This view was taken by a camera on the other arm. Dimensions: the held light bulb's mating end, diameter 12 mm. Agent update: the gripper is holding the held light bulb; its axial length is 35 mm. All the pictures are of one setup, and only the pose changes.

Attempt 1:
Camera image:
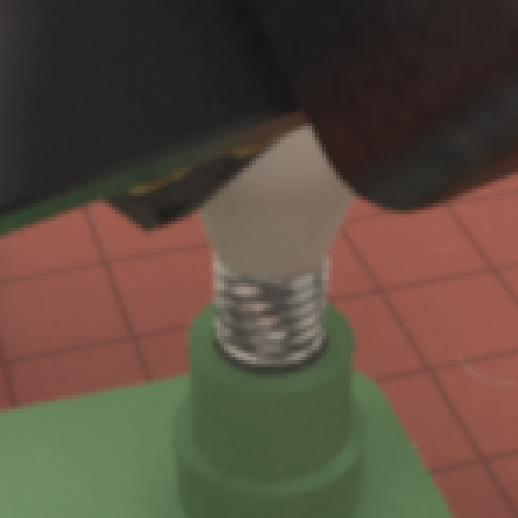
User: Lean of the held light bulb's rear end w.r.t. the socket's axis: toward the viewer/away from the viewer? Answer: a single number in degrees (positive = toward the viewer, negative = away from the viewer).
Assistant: 0

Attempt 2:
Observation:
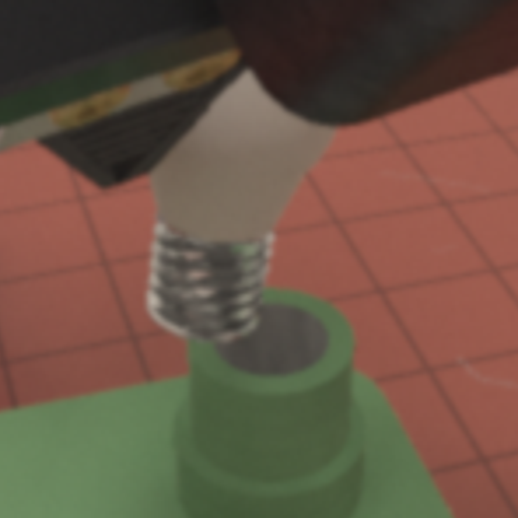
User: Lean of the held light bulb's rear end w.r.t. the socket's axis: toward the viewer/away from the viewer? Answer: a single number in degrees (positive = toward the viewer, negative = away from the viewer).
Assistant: -6

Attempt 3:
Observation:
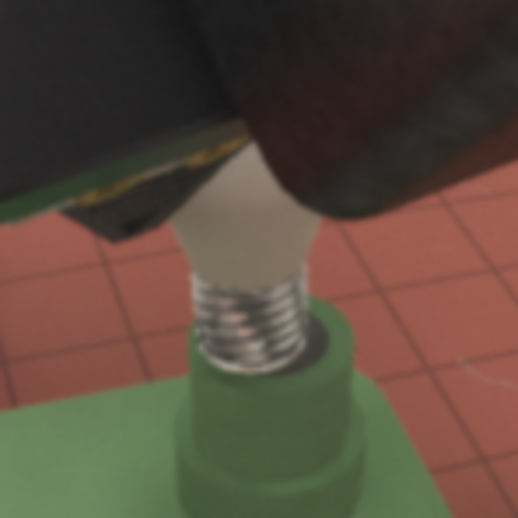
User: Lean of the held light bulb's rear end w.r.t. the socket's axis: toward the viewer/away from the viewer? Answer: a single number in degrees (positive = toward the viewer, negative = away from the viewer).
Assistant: 3

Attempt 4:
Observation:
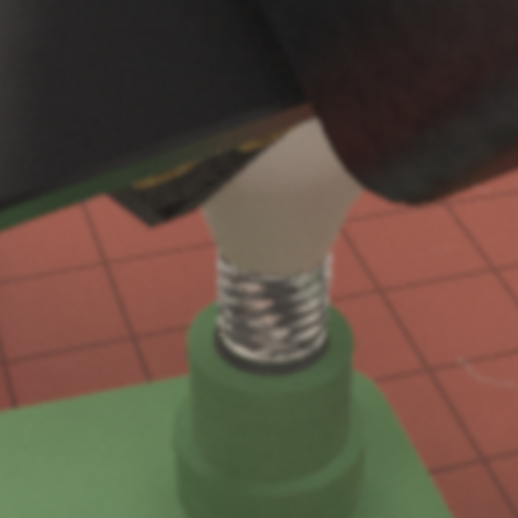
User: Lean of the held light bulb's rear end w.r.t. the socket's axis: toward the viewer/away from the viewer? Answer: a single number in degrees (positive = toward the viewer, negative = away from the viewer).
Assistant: 0

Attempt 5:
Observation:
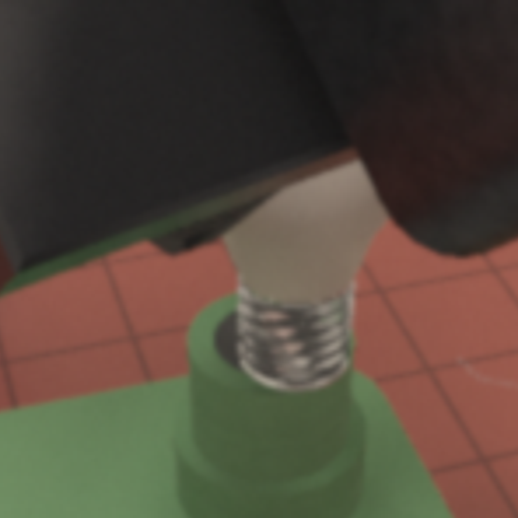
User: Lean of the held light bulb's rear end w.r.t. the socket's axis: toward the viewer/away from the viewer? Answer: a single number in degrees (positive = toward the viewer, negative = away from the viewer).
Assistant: 0

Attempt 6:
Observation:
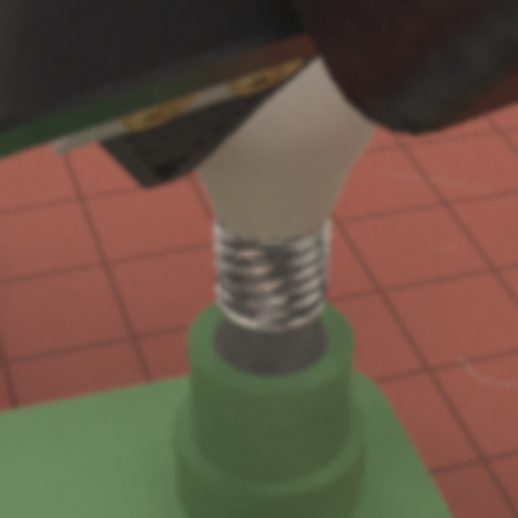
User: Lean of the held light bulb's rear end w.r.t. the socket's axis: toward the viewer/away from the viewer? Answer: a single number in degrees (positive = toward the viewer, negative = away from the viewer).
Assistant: 0
